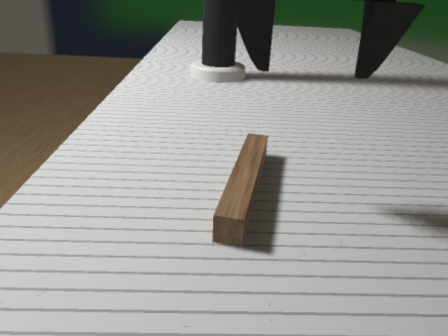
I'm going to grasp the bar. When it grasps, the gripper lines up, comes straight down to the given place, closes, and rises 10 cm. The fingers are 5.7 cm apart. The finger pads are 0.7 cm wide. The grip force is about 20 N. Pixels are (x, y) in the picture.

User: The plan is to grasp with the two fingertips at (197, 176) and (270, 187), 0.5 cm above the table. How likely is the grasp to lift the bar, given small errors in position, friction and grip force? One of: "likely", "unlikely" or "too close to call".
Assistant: likely
